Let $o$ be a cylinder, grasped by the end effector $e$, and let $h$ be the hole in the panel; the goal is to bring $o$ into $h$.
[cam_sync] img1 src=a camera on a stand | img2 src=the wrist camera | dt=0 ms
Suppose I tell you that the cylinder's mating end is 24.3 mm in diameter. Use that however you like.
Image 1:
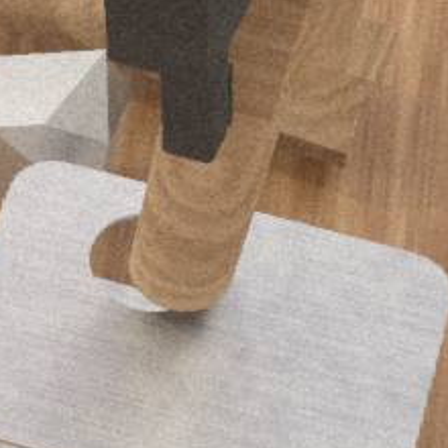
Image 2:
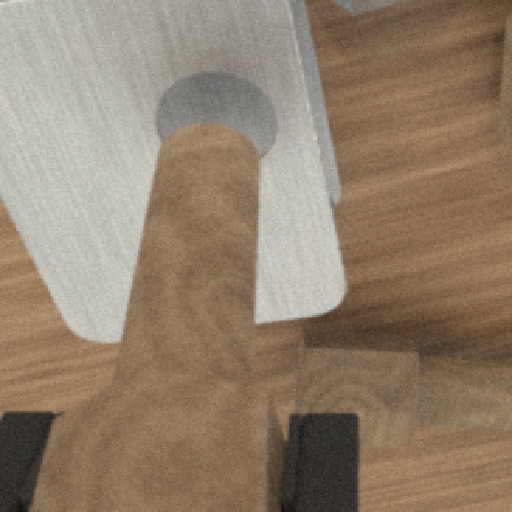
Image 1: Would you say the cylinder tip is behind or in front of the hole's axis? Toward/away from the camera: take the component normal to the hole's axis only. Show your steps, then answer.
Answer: Image 1: tip at (180, 269), hole at (149, 261)
Image 2: tip at (209, 164), hole at (216, 124)
Let g be the gap along the axis, d the offset away from image 1's camera, and s the offset to the right in image 1
s ≈ 7.5 mm
In image 1 it looks -0.5 mm out along the axis: 0.6 g + 0.8 d - 0.01 s = -0.5
In image 2 it looks 9.7 mm out along the axis: 0.57 g - 0.35 d + 0.74 s = 9.7
Solving: g = 4.8 mm, d = -4.1 mm
So: in front
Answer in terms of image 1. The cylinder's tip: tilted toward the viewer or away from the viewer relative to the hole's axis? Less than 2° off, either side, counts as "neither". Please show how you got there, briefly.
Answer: If it were straight, the cylinder would be seen about 37° from end-on
It's seen about 38° from end-on
Its tail end leans 38 - 37 = 1° away from the viewer, so its tip points toward the viewer
So: neither
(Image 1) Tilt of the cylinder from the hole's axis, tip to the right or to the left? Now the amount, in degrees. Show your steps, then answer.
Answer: Tip at (180, 269)
50 mm back along its center line: (219, 125)
If it were straight, that would be at (214, 127)
The difference has a component of 4.9 px to the right
At about 4.82 px/mm, that's 4.9 / 4.82 = 1.0 mm
Its tail end leans asin(1.0 / 50) = 1° that way, so its tip points to the left
So: 1° left
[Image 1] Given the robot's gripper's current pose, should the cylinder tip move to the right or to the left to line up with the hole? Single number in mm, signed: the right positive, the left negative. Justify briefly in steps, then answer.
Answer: Tip at (180, 269), hole at (149, 261)
Gap along the axis ≈ 4.8 mm
Pushed straight in, it lands at (178, 280)
Its miss has a component of 31.8 px to the right
Scale that way ≈ 4.25 px/mm
Offset = 31.8 / 4.25 = 7.5 mm
So: -7.5
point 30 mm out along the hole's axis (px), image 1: (166, 181)
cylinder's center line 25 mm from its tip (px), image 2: (200, 236)
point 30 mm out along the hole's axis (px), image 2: (204, 205)
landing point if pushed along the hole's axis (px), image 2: (210, 152)
